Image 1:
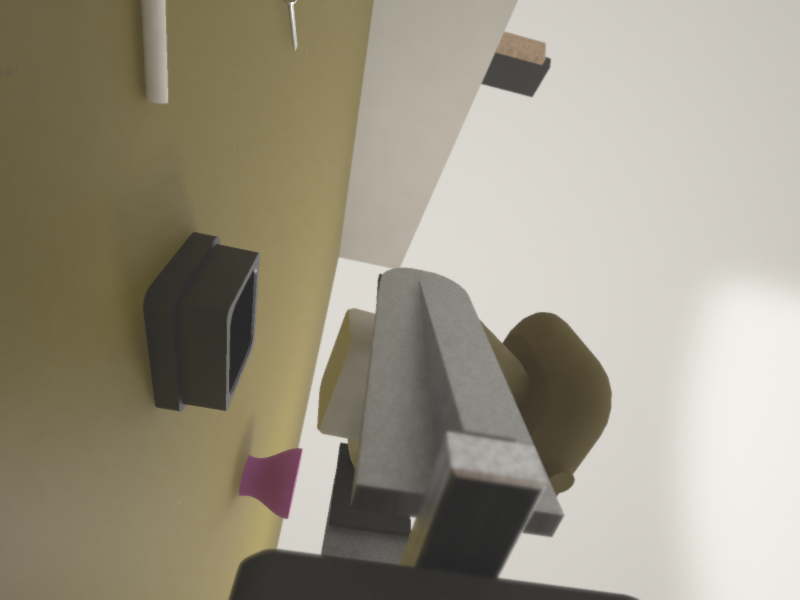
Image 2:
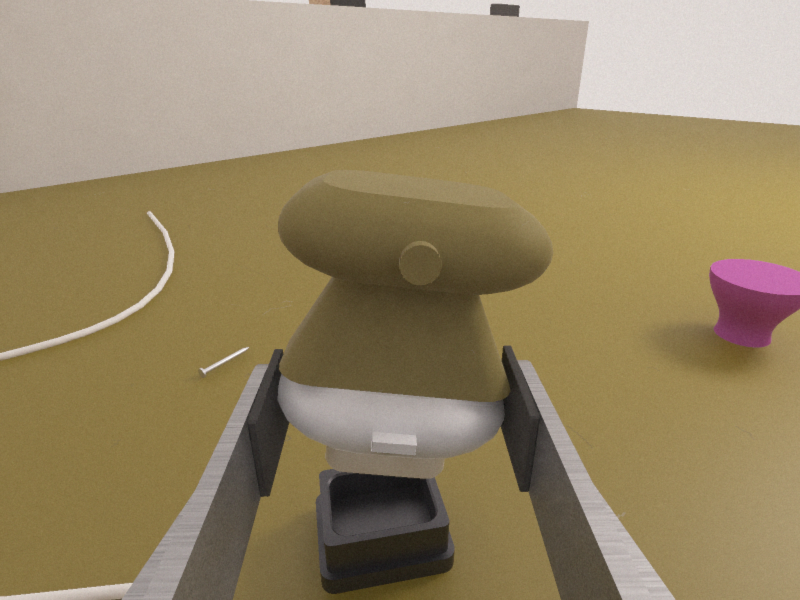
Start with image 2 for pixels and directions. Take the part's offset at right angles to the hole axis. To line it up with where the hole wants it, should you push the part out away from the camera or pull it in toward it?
Push out

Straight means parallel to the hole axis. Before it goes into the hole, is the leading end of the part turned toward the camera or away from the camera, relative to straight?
toward

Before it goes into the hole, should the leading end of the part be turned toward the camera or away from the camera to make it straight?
away

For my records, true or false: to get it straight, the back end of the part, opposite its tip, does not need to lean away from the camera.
True

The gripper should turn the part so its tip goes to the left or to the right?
So the tip goes to the right.

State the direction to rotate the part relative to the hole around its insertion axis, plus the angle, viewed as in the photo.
counterclockwise, 10°

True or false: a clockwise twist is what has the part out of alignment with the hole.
True

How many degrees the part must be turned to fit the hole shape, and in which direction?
10° counterclockwise

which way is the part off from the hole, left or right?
right

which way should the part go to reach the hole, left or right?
left

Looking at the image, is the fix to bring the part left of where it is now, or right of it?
The fix is to bring it left.
